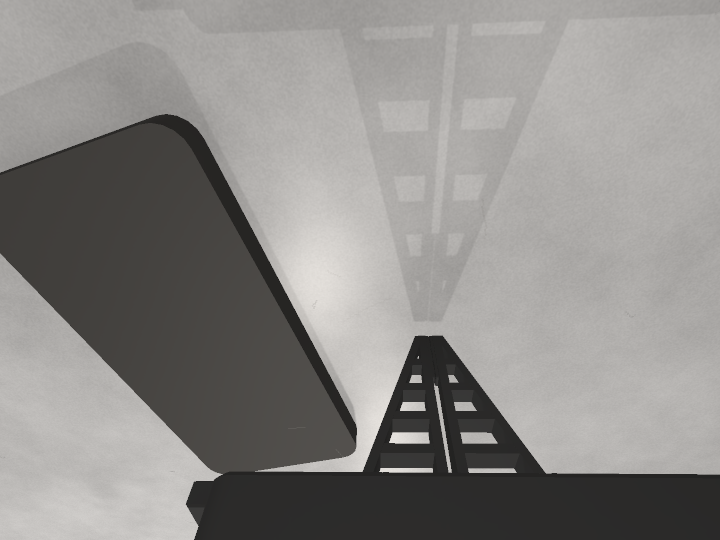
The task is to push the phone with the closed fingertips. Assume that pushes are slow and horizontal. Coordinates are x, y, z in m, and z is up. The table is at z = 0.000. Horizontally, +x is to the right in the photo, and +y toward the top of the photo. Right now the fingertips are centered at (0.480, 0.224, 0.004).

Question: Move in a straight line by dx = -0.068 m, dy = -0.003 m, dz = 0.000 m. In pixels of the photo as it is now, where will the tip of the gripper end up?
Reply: (240, 342)

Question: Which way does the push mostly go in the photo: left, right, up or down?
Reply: left

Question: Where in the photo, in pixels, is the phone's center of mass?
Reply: (206, 346)

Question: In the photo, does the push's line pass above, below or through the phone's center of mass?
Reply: Through it

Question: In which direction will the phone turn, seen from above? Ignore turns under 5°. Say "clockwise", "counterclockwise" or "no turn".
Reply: no turn

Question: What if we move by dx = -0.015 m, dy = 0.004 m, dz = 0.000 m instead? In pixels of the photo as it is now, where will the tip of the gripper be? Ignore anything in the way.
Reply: (386, 331)

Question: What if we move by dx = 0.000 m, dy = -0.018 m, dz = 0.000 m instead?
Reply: (423, 374)
